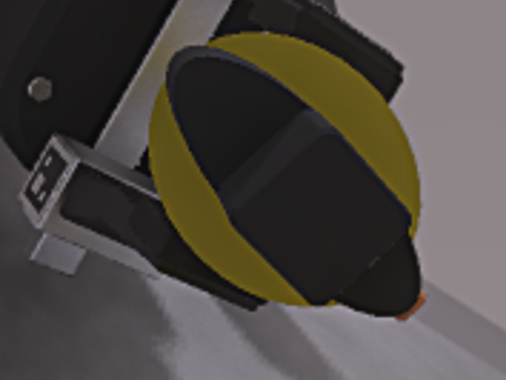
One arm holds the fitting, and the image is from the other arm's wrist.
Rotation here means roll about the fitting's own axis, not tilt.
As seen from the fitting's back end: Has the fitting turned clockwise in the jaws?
No
